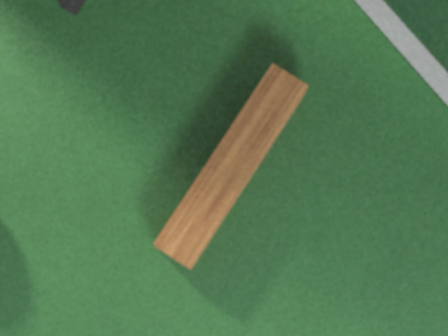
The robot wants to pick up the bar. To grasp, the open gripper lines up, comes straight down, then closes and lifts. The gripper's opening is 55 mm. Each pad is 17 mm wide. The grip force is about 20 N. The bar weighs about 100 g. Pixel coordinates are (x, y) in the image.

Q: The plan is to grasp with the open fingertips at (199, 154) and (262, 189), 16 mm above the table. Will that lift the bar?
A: Yes
